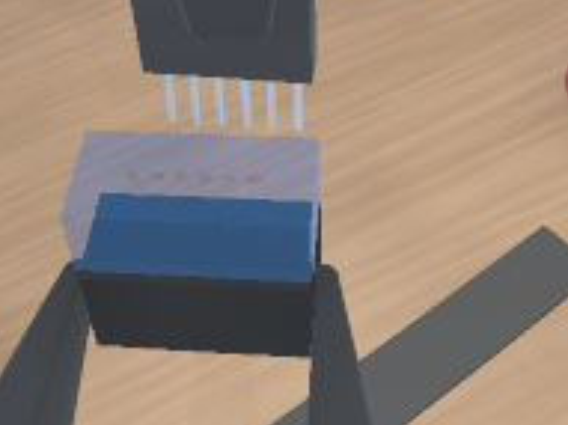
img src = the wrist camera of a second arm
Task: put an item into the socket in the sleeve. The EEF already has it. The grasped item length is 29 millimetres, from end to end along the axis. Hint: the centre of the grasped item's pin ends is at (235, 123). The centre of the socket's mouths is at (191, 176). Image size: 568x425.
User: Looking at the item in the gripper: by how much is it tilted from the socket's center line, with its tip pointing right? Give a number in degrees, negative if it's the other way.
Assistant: 0

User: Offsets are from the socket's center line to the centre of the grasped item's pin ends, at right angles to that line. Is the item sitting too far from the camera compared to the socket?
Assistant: Yes

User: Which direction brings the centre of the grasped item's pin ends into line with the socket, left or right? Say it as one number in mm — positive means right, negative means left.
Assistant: -5

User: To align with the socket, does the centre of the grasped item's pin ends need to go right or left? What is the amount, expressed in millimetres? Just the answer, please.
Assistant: 5 mm left

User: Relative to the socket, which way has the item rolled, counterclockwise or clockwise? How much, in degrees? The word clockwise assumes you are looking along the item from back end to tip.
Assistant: 3 degrees clockwise

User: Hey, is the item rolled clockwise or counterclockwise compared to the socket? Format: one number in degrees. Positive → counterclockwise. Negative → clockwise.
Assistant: -3
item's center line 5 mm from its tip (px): (231, 87)

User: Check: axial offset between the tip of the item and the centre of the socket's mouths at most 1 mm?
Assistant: no
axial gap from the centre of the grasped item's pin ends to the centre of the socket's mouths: 5 mm
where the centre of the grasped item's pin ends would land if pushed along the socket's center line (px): (238, 158)
